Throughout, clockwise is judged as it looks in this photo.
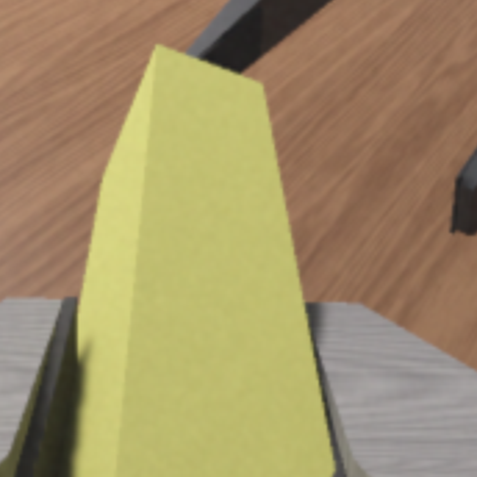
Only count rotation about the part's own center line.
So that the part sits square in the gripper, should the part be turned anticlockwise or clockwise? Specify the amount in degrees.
21° anticlockwise
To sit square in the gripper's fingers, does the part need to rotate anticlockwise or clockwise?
Anticlockwise
